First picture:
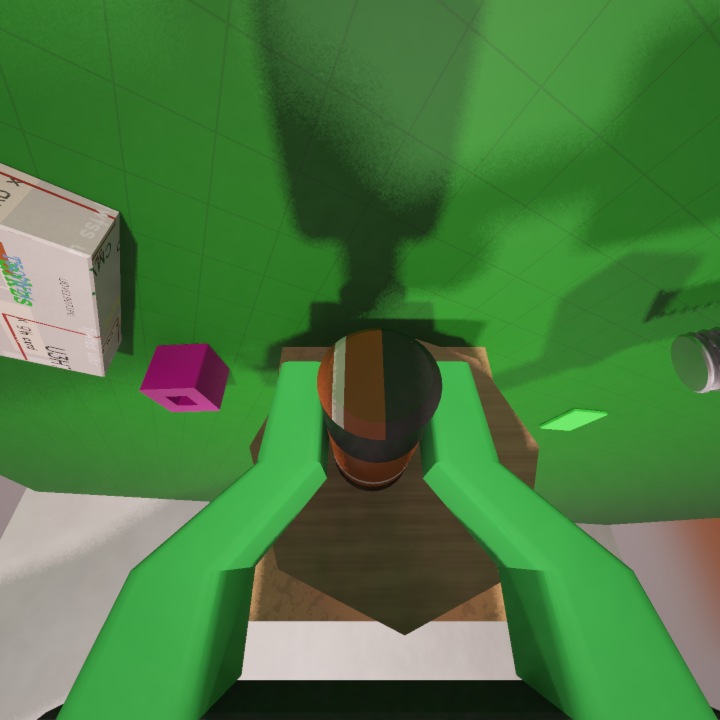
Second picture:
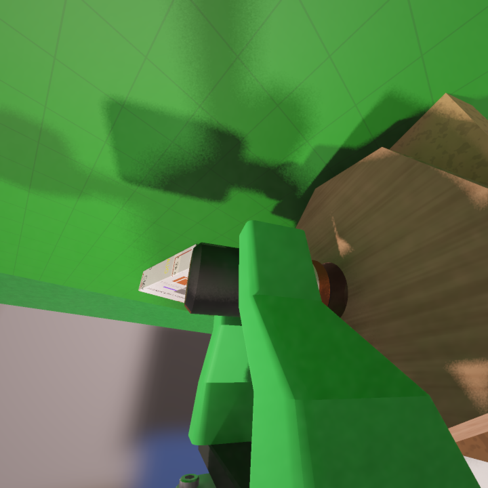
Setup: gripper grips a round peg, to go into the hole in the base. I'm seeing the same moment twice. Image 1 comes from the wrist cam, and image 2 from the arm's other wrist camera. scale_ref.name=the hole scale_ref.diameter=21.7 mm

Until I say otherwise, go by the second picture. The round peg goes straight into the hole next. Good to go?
Yes. It's lined up and straight, so slide it straight in.
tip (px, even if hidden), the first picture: (371, 447)
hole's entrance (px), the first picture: (371, 452)
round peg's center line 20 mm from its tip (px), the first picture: (374, 423)
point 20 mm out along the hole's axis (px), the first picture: (373, 429)
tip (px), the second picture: (314, 290)
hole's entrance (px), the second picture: (325, 292)
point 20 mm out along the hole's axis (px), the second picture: (275, 286)
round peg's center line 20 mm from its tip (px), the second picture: (262, 284)
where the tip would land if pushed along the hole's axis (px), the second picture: (325, 292)
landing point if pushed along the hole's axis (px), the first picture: (371, 452)
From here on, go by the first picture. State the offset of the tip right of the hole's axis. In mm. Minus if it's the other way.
0.0
